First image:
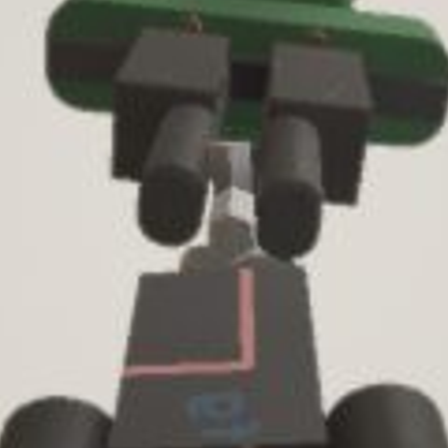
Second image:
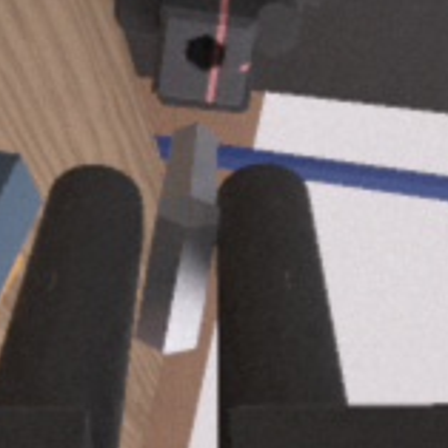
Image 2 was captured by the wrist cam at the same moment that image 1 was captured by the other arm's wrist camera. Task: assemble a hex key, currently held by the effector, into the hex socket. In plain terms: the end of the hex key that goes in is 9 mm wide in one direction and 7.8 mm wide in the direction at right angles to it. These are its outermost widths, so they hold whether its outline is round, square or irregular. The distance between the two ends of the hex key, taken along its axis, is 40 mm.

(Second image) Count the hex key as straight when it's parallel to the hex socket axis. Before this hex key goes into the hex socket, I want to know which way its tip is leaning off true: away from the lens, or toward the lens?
Away from the lens
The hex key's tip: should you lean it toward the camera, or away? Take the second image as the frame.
toward
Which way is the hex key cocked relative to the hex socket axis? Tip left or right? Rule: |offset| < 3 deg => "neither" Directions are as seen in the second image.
neither
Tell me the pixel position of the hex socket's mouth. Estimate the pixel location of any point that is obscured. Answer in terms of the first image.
[230, 351]
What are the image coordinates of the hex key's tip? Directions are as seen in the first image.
[231, 237]
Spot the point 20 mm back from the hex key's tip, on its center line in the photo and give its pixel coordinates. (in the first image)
[233, 218]
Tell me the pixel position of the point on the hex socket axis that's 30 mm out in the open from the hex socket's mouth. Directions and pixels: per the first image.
[232, 238]
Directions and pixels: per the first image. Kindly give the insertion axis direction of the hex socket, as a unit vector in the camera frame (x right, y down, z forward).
[0.02, 0.44, -0.90]
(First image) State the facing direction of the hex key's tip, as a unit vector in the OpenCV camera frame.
[0.02, 0.12, -0.99]
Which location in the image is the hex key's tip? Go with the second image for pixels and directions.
[193, 144]
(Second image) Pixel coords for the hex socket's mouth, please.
[204, 53]
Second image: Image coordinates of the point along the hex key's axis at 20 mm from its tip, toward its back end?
[188, 192]
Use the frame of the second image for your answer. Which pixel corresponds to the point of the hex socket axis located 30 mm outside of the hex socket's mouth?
[194, 144]
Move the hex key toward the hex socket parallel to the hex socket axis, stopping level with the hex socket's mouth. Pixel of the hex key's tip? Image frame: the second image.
[204, 53]
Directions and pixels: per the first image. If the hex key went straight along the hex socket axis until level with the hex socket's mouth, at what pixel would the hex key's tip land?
[229, 350]
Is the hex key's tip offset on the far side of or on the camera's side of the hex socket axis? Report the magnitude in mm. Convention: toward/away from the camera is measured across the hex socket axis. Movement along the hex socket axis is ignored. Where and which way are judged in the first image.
0.1 mm to the camera's side
